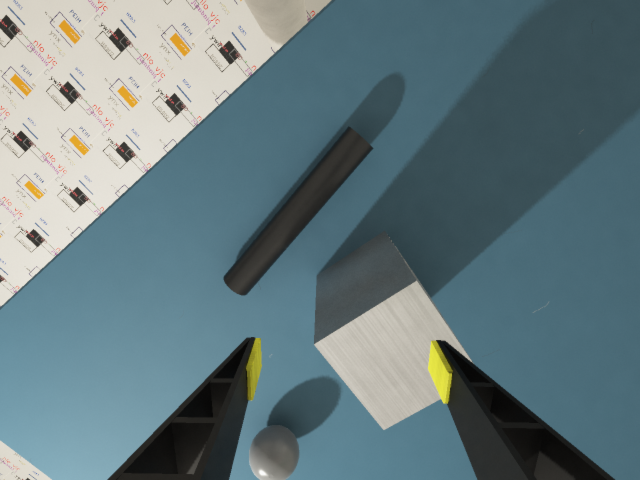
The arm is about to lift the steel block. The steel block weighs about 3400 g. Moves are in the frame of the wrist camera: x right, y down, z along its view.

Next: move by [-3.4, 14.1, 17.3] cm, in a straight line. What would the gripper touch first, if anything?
The steel block

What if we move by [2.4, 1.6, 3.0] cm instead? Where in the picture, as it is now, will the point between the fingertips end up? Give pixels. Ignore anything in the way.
[391, 367]

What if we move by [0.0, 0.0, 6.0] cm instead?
[337, 318]

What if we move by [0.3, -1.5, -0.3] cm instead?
[354, 316]

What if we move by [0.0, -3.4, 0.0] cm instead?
[345, 265]

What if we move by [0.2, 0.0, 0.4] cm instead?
[348, 350]

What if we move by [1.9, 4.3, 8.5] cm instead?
[366, 379]

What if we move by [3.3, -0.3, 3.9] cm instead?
[407, 321]

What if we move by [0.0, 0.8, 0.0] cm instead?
[345, 375]
